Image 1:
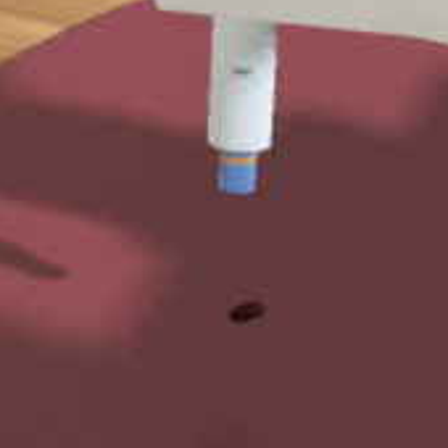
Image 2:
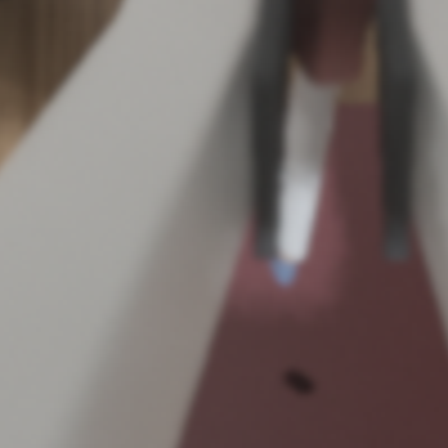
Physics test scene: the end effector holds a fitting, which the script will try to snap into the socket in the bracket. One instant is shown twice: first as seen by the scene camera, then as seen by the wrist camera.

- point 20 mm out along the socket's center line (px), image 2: (297, 277)
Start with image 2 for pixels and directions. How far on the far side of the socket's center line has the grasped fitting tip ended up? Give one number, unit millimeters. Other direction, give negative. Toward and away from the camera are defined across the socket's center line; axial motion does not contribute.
+1.3
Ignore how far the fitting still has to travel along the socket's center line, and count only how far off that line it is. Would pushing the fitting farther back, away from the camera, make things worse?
Yes
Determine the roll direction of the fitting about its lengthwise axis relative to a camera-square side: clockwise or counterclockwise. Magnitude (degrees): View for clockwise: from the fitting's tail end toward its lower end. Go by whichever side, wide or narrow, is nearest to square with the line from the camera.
Unclear from this view: probably between 22° counterclockwise and 61° counterclockwise. I'd look again from closer, or from another side.
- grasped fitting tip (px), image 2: (282, 270)
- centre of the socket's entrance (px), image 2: (299, 382)
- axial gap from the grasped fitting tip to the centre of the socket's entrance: 19.6 mm
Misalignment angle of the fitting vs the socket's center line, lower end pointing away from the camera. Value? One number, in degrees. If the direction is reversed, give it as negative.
-3
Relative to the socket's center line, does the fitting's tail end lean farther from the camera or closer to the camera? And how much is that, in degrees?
farther, 3°
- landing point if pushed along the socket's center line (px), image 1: (230, 318)
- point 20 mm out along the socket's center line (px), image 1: (254, 177)
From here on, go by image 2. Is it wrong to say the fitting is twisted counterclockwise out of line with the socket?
Yes
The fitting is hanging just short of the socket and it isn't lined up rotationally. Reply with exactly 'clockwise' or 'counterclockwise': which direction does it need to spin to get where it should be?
counterclockwise
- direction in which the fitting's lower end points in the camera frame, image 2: [-0.13, 0.76, 0.64]
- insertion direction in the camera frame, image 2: [0.00, 0.74, 0.68]
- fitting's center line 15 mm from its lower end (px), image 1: (243, 65)
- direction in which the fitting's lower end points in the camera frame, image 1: [-0.04, 0.75, 0.67]
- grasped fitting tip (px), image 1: (236, 187)
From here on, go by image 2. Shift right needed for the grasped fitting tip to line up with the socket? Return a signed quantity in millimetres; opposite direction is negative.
+1.5
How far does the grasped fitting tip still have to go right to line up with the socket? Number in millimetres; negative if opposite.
+1.5
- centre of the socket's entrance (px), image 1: (247, 312)
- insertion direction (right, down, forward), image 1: [-0.03, 0.65, 0.76]
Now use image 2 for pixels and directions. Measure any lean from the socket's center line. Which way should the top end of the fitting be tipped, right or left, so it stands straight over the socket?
It should be tipped left.
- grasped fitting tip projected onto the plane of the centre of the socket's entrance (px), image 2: (285, 372)
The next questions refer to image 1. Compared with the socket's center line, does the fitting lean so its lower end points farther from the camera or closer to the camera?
closer
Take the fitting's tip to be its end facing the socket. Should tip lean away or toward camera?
away
